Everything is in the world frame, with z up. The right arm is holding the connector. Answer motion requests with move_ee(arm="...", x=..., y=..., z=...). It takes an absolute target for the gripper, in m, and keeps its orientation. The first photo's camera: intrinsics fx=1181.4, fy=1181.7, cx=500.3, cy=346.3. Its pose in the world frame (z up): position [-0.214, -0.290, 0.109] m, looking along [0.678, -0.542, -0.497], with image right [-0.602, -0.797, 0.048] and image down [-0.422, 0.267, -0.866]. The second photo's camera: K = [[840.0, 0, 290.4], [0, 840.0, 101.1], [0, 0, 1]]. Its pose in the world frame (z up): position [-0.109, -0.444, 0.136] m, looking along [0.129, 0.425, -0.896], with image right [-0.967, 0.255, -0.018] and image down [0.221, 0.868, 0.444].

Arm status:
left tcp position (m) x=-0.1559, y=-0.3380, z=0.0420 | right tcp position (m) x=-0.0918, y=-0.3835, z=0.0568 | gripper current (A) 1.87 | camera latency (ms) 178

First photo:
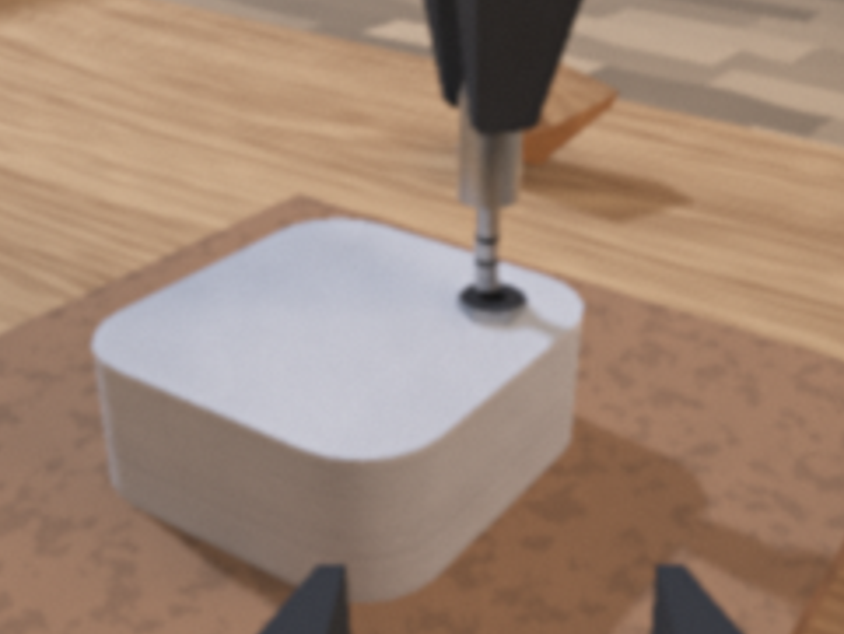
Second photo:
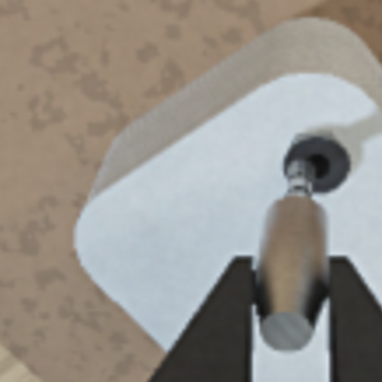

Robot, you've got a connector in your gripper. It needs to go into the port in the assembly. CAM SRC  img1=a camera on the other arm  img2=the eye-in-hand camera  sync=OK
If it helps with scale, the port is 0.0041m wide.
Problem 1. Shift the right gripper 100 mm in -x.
move_ee(arm="right", x=-0.1918, y=-0.3835, z=0.0568)

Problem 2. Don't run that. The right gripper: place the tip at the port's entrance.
move_ee(arm="right", x=-0.0939, y=-0.3831, z=0.0566)
